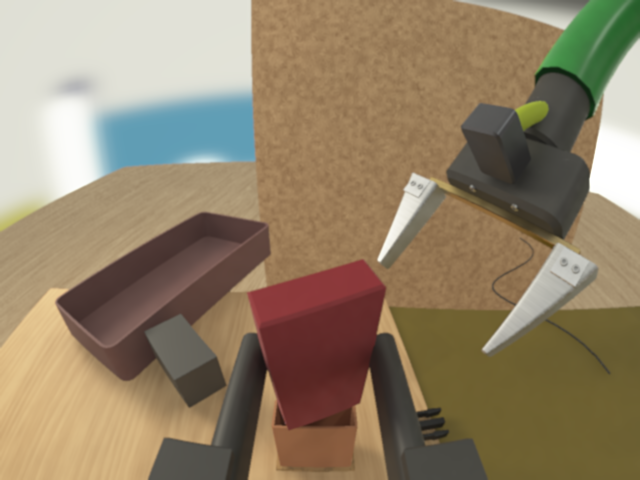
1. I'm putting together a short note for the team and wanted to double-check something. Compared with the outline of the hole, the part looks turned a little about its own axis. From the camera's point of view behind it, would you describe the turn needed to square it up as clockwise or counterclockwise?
Clockwise
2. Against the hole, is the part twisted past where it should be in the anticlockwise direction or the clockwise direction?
anticlockwise
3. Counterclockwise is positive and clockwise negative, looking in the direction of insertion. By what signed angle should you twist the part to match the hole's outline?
-23°
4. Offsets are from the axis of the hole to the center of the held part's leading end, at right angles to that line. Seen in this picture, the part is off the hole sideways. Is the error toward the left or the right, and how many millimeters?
Toward the right, 2.6 mm
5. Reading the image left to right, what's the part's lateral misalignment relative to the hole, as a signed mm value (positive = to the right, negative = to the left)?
+2.6 mm
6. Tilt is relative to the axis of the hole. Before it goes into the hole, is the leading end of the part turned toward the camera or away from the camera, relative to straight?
away
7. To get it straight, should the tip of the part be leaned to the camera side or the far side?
Lean it 15° to the camera side.
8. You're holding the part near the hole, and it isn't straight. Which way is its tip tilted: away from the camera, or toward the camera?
away
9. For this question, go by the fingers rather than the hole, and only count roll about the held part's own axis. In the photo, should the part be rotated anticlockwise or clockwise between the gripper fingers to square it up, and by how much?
It should be rotated 23° clockwise between the fingers.
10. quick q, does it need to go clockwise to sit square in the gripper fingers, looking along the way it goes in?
yes
